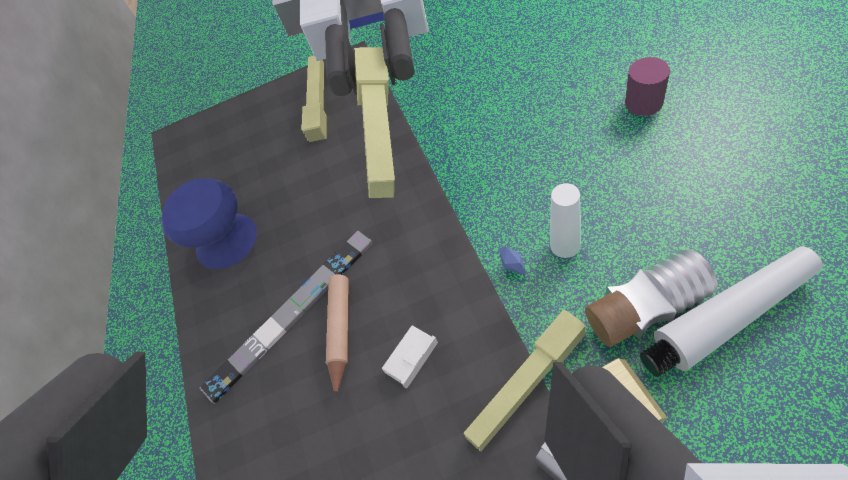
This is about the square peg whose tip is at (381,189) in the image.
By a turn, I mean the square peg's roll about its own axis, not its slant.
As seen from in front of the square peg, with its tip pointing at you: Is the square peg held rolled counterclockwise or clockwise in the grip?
Clockwise
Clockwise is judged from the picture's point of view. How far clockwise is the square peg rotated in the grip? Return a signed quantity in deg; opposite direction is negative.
+16
